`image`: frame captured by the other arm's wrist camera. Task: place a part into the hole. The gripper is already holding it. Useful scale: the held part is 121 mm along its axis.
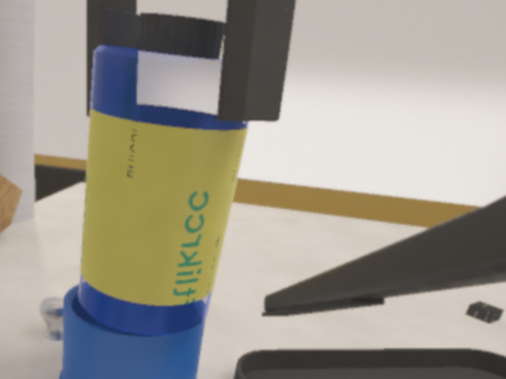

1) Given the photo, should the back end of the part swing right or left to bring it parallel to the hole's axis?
Left
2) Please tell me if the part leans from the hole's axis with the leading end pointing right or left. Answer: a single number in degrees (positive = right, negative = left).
-3
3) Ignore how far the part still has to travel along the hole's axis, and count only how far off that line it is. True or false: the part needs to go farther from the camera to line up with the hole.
True
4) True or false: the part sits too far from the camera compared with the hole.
False
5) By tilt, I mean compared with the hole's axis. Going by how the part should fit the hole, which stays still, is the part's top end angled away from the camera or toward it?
The top end is angled 3 degrees toward the camera.
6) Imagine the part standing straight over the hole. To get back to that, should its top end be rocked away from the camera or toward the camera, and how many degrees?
Away from the camera, 3 degrees.
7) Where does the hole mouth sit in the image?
[134, 302]
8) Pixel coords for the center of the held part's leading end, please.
[143, 303]
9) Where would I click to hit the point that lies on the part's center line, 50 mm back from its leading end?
[156, 204]
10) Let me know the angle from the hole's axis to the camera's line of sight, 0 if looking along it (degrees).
66°
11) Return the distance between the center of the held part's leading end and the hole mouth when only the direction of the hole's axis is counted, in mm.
4.0 mm
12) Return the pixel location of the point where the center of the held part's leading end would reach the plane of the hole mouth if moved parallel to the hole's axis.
[142, 310]
